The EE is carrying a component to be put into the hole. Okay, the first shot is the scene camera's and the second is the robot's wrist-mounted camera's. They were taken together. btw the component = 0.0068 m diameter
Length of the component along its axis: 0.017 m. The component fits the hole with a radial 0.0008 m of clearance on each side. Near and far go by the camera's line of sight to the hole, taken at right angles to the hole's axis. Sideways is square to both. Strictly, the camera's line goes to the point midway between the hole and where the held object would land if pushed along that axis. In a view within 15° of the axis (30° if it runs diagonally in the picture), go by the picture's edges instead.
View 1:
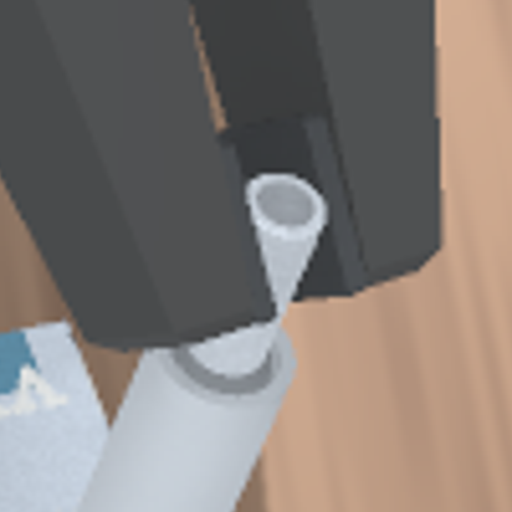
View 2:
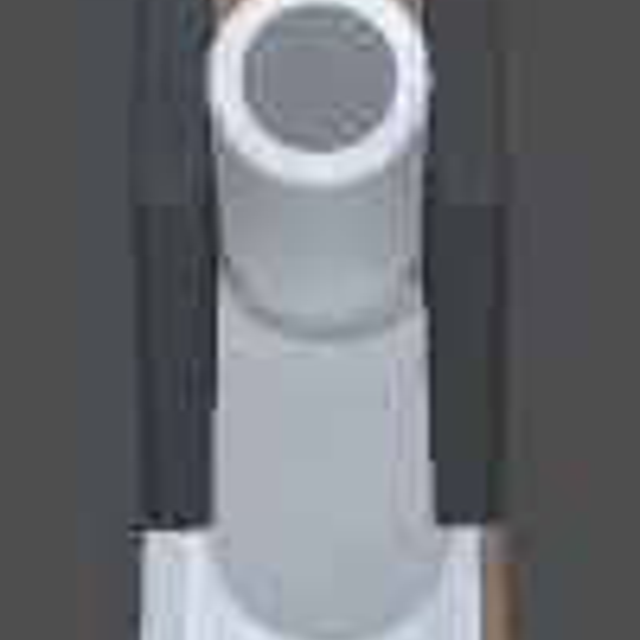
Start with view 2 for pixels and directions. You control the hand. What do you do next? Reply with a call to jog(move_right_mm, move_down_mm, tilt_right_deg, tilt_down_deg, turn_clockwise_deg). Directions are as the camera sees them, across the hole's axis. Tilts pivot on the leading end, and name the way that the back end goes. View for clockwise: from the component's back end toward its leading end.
jog(0.3, -0.5, 0, 0, 0)
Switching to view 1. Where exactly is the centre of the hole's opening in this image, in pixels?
(224, 349)
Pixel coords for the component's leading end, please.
(225, 343)
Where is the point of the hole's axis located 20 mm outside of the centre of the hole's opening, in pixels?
(294, 190)
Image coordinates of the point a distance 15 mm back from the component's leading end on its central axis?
(276, 224)
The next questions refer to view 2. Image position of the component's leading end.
(320, 220)
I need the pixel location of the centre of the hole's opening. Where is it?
(329, 207)
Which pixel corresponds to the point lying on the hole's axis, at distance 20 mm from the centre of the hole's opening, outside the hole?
(328, 38)
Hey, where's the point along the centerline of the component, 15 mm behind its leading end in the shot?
(319, 99)
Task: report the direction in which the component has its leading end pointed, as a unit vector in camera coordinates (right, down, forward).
[-0.01, 0.31, 0.95]
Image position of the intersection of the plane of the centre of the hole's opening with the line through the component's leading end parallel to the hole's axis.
(320, 221)
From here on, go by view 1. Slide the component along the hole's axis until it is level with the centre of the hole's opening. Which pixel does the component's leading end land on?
(224, 344)
